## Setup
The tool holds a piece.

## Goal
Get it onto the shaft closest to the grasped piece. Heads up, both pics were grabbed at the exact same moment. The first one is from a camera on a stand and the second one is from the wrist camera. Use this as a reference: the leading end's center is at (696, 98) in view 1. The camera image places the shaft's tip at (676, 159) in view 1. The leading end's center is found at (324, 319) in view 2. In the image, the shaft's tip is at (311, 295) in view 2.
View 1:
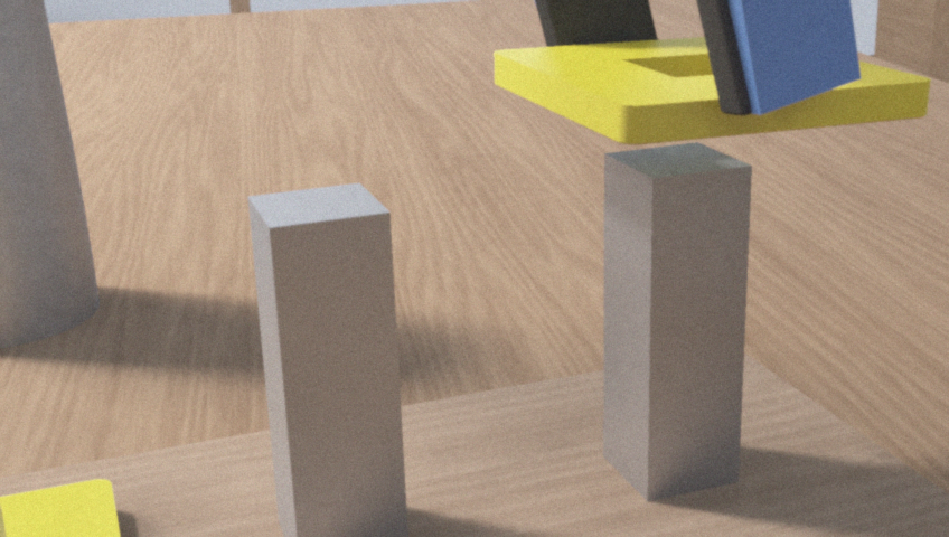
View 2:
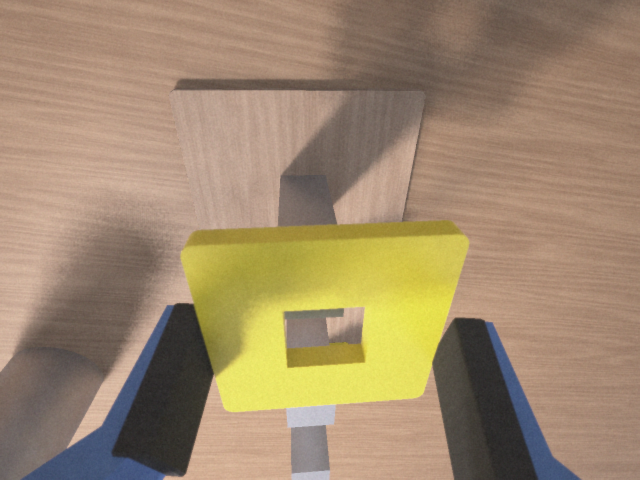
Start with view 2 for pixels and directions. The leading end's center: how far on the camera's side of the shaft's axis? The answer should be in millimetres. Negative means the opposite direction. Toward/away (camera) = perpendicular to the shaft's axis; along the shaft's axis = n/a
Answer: 1.9
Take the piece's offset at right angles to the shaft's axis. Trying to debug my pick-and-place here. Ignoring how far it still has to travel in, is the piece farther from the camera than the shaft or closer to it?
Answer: Closer
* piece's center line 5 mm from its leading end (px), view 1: (697, 68)
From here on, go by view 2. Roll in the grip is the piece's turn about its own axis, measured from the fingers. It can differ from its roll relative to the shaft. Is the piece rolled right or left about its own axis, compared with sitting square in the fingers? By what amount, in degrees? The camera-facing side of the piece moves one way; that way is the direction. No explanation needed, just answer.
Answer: left, 1°
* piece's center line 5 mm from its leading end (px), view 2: (326, 337)
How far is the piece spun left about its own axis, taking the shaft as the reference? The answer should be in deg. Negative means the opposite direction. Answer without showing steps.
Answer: 1
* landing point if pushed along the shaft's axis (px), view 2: (321, 288)
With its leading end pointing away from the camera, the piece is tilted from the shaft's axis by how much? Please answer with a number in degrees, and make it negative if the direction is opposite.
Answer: 1
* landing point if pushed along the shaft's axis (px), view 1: (694, 161)
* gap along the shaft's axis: 10.3 mm
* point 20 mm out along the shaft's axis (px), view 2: (317, 362)
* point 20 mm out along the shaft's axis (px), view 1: (678, 37)
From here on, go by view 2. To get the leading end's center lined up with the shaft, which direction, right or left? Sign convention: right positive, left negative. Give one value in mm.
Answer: -2.6
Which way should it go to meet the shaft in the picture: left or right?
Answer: Left
